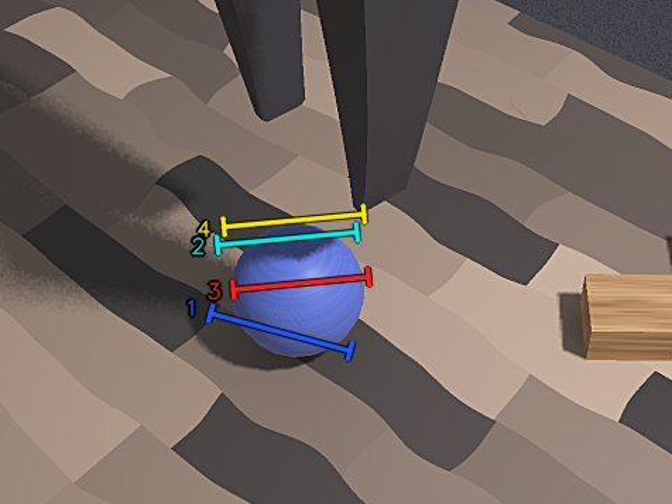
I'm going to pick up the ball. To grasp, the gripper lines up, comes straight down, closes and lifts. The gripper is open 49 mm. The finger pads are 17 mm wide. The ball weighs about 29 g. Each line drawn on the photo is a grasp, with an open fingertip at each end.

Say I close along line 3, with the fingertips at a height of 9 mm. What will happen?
It's held firmly, and lifts cleanly.
